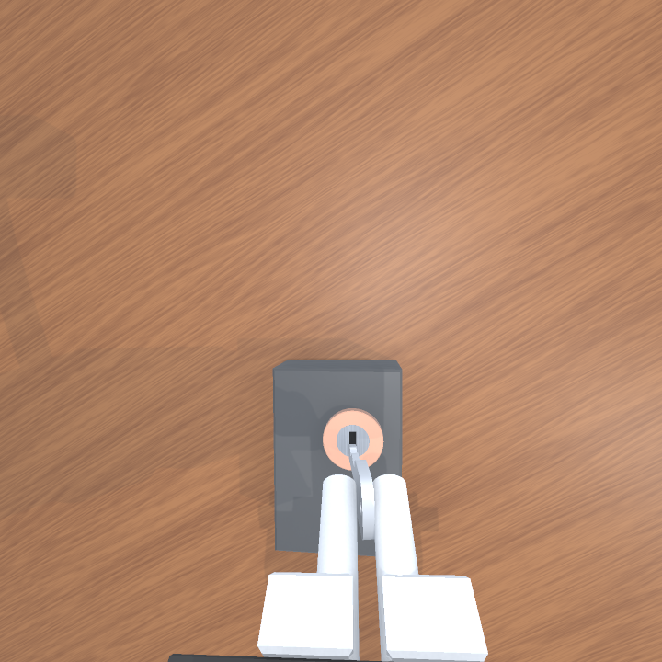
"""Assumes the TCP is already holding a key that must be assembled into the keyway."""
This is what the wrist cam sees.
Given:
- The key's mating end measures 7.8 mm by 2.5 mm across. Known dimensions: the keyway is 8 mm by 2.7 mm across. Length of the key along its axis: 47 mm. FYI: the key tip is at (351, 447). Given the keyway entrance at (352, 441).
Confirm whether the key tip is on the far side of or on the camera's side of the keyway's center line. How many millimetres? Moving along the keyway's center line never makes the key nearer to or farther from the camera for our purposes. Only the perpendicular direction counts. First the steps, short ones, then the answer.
Tip at (351, 447), keyway at (352, 441)
Gap along the axis ≈ 1.3 mm
Pushed straight in, it lands at (351, 445)
Its miss has a component of 5.0 px away from the camera
Scale that way ≈ 2.36 px/mm
Offset = 5.0 / 2.36 = 2.1 mm
Answer: 2.1 mm to the far side
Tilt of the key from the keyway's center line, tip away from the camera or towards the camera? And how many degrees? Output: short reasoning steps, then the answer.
Tip at (351, 447)
30 mm back along its center line: (360, 485)
If it were straight, that would be at (347, 480)
The difference has a component of 2.9 px away from the camera
At about 2.97 px/mm, that's 2.9 / 2.97 = 1.0 mm
Its rear end leans asin(1.0 / 30) = 2° that way, so its tip points towards the camera
Answer: 2 deg towards
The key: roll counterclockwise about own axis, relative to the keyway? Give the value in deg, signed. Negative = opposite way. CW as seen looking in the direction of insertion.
2
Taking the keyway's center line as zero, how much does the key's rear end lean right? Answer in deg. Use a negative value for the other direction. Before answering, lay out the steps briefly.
Tip at (351, 447)
30 mm back along its center line: (360, 485)
If it were straight, that would be at (347, 480)
The difference has a component of 14.3 px right
At about 3.06 px/mm, that's 14.3 / 3.06 = 4.7 mm
Its rear end leans asin(4.7 / 30) = 9° that way, so its tip points left
Answer: 9
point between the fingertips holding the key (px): (364, 488)
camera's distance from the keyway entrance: 15.5 cm
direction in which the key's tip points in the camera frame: [-0.05, -0.09, 0.99]
